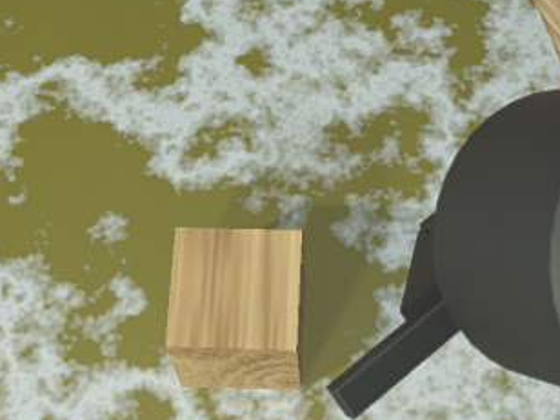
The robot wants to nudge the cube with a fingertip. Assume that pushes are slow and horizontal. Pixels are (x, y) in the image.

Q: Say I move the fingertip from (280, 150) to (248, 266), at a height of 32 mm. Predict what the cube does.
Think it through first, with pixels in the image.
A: In the image, it goes mostly down.
The center of mass is at (239, 310). Projected to the push's height, it's at (237, 300).
The push's line passes through the center of mass.
Pushing down, through the center of mass, slides it with almost no turn.
Answer: It slides along with almost no turn.
